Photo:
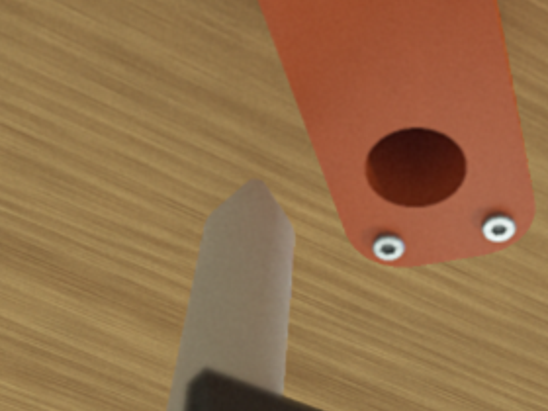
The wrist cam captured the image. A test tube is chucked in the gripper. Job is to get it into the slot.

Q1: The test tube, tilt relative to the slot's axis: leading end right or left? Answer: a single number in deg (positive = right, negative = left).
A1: -2

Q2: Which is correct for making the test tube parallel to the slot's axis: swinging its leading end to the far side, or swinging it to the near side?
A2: near side

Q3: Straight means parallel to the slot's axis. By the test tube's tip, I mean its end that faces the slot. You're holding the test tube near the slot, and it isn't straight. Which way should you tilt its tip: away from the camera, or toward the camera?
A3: toward

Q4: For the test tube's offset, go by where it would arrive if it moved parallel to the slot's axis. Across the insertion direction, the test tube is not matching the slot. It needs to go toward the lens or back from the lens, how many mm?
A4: Toward the lens, 1.5 mm.
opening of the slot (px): (415, 168)
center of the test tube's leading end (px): (255, 187)
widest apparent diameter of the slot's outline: 102 px
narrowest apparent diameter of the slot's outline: 80 px
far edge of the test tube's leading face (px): (255, 195)
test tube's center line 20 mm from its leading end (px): (241, 290)
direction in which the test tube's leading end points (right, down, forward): [0.04, -0.59, 0.81]
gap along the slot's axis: 4.7 mm
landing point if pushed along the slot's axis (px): (259, 165)
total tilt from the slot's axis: 4°
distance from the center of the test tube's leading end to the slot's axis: 21.1 mm
